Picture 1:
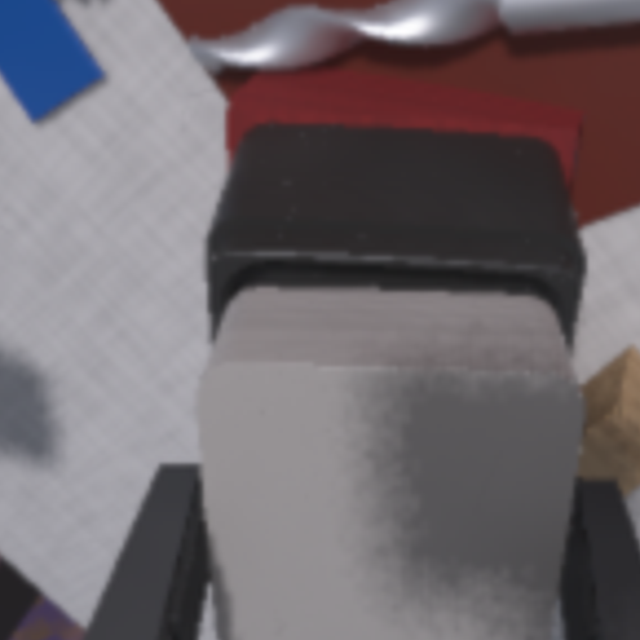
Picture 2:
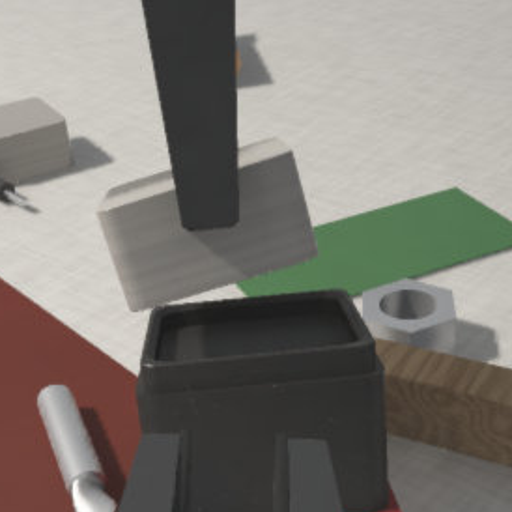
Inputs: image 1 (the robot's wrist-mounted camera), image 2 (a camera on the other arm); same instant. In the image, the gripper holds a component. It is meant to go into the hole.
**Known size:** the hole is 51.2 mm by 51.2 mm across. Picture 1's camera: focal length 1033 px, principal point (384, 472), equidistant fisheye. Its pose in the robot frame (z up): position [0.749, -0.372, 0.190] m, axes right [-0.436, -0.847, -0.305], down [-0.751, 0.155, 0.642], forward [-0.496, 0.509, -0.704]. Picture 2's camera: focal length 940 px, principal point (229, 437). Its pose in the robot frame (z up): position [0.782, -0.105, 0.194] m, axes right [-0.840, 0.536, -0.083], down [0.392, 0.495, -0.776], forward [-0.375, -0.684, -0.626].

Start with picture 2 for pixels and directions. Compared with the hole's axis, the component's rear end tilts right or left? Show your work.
Leading end at (221, 266)
10 mm back along its center line: (210, 229)
If it were straight, that would be at (217, 227)
The difference has a component of 7.6 px left
At about 3.91 px/mm, that's 7.6 / 3.91 = 1.9 mm
Its rear end leans asin(1.9 / 10) = 11° that way, so its leading end points right
=> left
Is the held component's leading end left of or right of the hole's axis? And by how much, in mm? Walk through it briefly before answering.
Leading end at (221, 266), hole at (252, 322)
Gap along the axis ≈ 15.8 mm
Pushed straight in, it lands at (227, 325)
Its miss has a component of 25.6 px left
Scale that way ≈ 3.76 px/mm
Offset = 25.6 / 3.76 = 6.8 mm
=> left, 6.8 mm
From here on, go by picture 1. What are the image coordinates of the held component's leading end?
(387, 437)
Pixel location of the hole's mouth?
(387, 405)
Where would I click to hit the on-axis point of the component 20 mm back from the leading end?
(387, 511)
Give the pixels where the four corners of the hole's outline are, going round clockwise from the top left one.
(227, 268), (562, 285), (519, 519), (242, 506)
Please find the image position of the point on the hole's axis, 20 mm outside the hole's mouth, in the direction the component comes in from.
(384, 488)
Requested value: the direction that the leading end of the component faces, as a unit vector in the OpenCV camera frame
[0.01, -0.53, 0.85]
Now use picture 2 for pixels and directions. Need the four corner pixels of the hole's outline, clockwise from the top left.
(161, 307), (336, 290), (363, 341), (151, 361)
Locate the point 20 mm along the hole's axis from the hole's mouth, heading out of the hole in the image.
(246, 247)
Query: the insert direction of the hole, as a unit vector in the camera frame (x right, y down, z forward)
[0.09, 0.92, 0.38]
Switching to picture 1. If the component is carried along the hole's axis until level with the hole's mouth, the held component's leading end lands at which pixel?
(390, 373)
